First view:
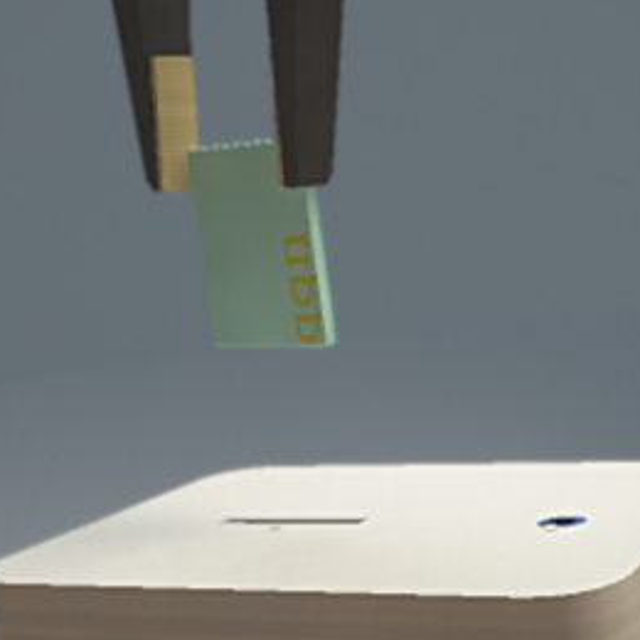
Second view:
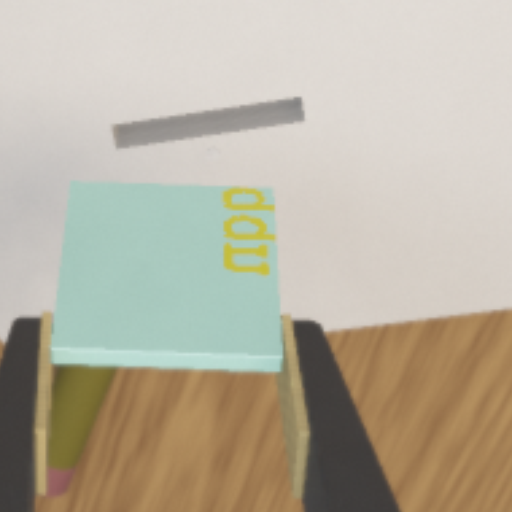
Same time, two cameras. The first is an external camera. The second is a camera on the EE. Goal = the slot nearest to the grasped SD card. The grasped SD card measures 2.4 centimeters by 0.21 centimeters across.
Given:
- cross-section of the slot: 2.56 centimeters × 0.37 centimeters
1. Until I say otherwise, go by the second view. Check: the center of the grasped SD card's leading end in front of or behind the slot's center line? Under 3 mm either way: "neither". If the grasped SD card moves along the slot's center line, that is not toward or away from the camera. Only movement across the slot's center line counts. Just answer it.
in front
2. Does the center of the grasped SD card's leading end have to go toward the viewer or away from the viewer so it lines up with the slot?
away
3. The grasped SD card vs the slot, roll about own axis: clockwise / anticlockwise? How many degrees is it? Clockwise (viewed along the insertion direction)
clockwise, 12°
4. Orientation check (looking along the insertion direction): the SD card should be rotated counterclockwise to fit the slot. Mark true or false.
True
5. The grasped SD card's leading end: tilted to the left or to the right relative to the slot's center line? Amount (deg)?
left, 1°
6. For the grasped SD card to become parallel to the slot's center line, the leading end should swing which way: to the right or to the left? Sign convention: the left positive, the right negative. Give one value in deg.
-1
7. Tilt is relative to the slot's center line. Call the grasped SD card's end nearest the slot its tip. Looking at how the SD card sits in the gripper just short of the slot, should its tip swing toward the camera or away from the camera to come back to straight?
Its tip should swing 4° away from the camera.
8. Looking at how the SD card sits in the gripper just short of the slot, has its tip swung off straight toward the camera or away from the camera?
Its tip has swung 4° toward the camera.
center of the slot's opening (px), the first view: (291,520)
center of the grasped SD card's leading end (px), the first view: (274,344)
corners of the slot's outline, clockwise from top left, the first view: (215,523), (228,517), (370,518), (358,524)
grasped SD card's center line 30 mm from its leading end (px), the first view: (246,156)
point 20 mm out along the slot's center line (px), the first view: (277,393)
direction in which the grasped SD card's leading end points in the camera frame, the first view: [0.13, 0.98, 0.13]
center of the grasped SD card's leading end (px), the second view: (171,190)
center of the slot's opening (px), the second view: (207,123)
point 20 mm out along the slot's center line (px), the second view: (205,198)
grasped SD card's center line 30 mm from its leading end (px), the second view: (166,348)
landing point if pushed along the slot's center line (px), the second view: (177,88)
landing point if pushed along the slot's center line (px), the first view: (292,512)
